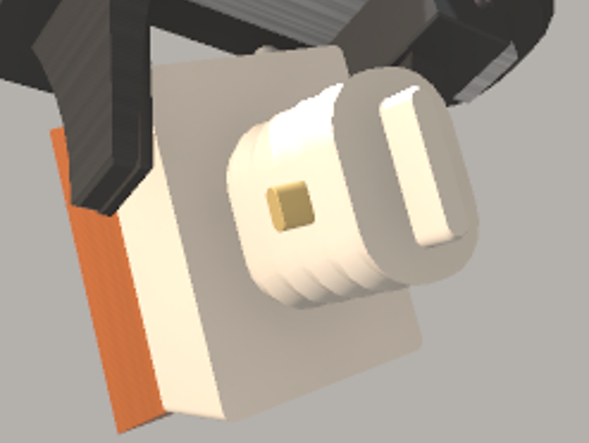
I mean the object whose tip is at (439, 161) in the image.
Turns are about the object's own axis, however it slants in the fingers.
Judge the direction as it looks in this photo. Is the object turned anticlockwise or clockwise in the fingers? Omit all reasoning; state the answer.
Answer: Anticlockwise
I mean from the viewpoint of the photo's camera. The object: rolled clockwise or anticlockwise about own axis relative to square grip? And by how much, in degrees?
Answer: Anticlockwise, 23.5 deg
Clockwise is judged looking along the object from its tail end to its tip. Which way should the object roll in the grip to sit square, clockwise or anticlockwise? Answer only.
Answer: Anticlockwise
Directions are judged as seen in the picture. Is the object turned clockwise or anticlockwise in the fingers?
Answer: Anticlockwise
